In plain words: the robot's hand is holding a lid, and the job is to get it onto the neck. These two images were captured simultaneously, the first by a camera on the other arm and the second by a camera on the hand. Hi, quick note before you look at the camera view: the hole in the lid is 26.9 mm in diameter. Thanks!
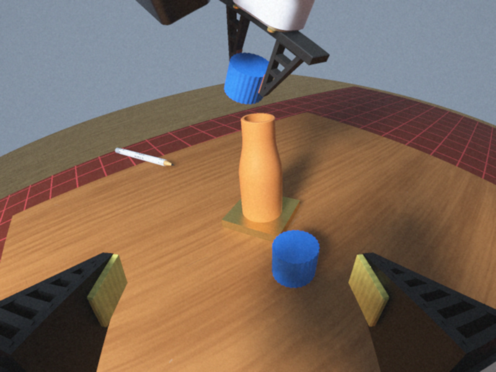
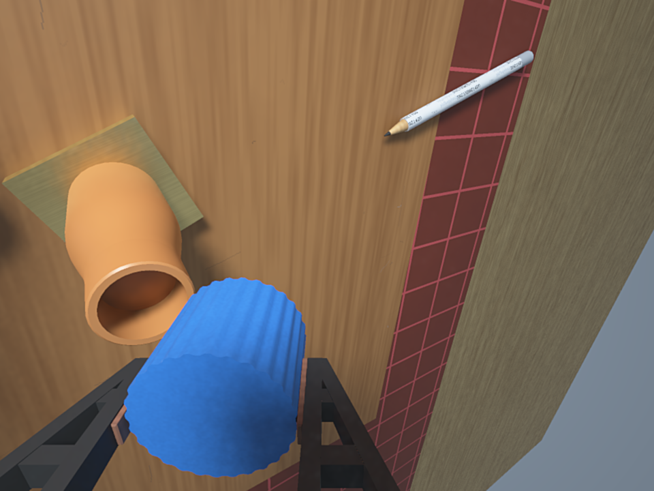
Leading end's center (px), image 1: (244,90)
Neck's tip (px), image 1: (257,117)
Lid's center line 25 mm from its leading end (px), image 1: (251,64)
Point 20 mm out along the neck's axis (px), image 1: (256,91)
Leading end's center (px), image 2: (243,332)
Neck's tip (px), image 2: (145,305)
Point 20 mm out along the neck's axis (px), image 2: (158,356)
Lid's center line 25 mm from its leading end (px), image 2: (213,417)
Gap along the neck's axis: 17.5 mm
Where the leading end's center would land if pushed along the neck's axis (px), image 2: (222,296)
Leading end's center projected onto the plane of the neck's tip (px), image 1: (245,112)
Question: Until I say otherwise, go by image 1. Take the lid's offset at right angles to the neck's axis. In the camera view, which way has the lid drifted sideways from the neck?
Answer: To the left
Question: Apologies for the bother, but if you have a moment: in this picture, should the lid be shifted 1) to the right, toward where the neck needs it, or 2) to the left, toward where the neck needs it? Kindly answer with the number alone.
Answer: 1
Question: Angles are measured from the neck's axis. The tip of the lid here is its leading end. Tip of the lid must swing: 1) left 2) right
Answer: 2
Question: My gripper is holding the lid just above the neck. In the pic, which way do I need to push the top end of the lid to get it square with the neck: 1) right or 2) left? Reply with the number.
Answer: 2
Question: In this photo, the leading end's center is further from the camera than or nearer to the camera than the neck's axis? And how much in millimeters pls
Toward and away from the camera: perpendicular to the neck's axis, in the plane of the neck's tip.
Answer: Further, 17.8 mm
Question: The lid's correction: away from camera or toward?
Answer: Toward the camera.
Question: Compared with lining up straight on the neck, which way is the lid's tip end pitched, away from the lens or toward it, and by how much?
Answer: Away from the lens, 29°
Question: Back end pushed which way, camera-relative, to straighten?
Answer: Away from the camera.
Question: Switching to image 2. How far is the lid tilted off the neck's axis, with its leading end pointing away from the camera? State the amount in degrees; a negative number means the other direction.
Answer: +11
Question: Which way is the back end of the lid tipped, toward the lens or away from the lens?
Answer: Toward the lens
